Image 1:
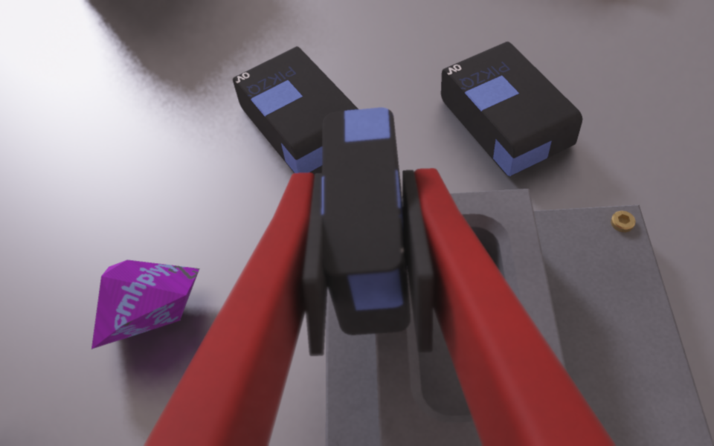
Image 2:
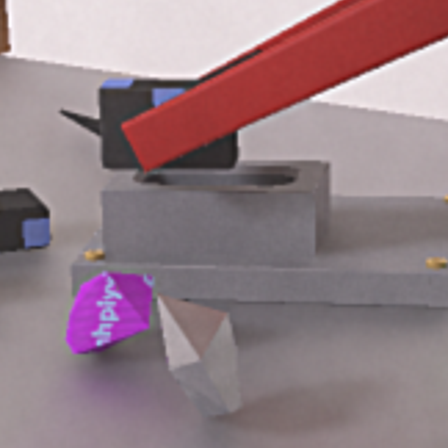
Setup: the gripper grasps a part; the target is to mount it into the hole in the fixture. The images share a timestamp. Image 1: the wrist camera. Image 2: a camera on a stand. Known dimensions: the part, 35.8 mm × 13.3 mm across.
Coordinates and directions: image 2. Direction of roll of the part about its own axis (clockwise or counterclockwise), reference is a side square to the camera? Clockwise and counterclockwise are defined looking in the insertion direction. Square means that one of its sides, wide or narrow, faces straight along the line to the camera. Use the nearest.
clockwise
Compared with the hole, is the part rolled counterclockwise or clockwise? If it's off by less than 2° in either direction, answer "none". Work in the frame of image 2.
none
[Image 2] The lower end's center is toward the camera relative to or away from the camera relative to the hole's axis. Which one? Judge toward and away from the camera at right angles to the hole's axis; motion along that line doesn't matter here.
toward
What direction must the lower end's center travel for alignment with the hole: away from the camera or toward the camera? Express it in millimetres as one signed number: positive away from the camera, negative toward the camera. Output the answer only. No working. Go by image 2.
15.4
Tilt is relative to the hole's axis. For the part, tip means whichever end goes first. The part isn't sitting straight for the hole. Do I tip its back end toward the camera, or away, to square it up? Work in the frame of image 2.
Away
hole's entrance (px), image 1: [463, 308]
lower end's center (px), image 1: [372, 251]
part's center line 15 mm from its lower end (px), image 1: [364, 207]
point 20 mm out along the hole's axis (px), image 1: [469, 255]
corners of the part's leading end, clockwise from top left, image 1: [338, 183], [400, 178], [411, 331], [339, 337]
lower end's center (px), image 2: [170, 163]
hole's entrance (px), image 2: [216, 174]
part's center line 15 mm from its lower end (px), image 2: [168, 109]
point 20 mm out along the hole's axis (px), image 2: [215, 104]
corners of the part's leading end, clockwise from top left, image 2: [109, 155], [240, 156], [232, 170], [100, 169]
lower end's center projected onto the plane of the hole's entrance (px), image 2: [171, 190]
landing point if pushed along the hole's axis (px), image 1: [374, 271]
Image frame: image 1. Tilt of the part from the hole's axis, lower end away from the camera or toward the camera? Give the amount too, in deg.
0°
